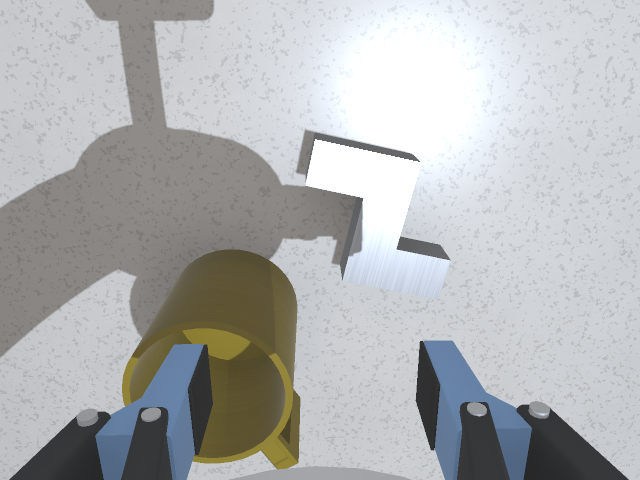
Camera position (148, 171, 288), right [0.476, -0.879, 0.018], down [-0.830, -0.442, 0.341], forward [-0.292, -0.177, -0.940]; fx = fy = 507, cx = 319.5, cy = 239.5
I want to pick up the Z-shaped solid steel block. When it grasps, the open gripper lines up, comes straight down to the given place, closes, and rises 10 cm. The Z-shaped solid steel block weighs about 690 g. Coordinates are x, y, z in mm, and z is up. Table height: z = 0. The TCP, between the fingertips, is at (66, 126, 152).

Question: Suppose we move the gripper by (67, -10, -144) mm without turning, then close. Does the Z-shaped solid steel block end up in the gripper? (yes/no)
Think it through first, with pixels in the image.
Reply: Open fingertips: (326, 132) and (445, 131)
Their height above the table: 8 mm
Way in: a finger hits the Z-shaped solid steel block at (327, 141).
Answer: no

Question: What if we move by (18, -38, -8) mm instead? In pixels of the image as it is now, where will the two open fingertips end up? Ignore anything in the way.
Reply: (342, 363) and (537, 360)

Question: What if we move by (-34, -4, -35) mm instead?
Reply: (200, 391) and (364, 388)

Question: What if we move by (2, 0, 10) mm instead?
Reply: (206, 390) and (427, 386)

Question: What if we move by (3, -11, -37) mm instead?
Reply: (256, 323) and (424, 320)

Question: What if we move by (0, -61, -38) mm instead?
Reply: (366, 378) and (526, 376)

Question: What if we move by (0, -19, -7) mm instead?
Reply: (266, 384) and (460, 381)

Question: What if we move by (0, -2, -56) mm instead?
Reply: (240, 297) and (395, 295)

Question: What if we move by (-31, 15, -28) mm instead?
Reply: (154, 377) and (326, 374)
